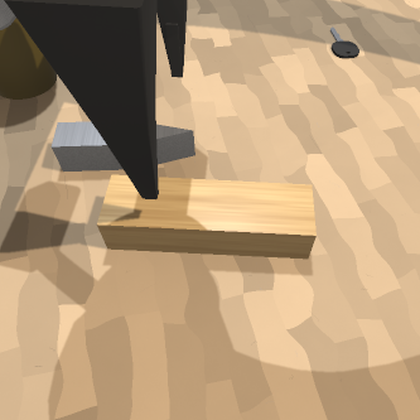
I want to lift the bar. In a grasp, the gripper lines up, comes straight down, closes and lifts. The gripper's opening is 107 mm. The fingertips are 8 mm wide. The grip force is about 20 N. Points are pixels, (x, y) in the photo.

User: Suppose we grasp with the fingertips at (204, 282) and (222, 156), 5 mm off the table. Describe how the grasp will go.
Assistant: It's held firmly, and lifts cleanly.
